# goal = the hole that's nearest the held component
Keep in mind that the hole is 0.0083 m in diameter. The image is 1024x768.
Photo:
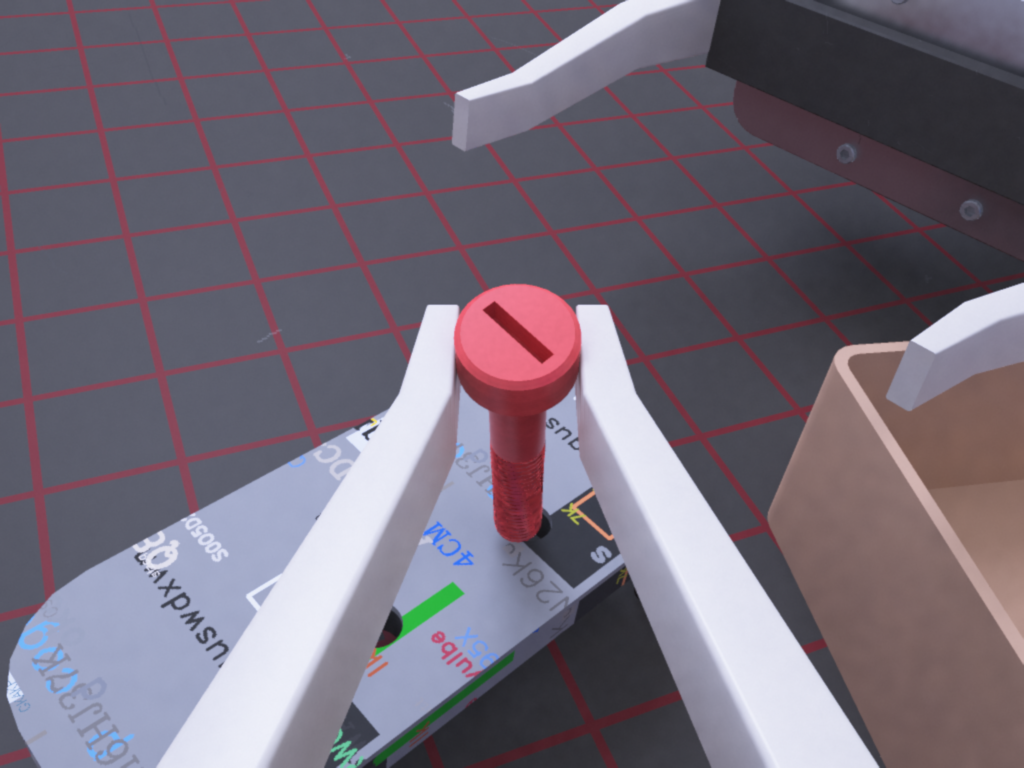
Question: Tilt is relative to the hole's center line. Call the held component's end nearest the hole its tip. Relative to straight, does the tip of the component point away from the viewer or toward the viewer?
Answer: away
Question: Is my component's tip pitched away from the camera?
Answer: Yes.
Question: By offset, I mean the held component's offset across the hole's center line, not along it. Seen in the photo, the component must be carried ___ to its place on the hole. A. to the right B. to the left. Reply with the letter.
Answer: A
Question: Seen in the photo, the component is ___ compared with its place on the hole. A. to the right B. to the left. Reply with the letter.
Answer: B
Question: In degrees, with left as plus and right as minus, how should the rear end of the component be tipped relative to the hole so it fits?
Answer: -4°
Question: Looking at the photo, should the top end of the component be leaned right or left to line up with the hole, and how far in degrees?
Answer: Right, 4°
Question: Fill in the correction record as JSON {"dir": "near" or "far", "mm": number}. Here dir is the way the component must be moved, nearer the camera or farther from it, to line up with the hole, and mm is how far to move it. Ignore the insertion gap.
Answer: {"dir": "far", "mm": 3.2}
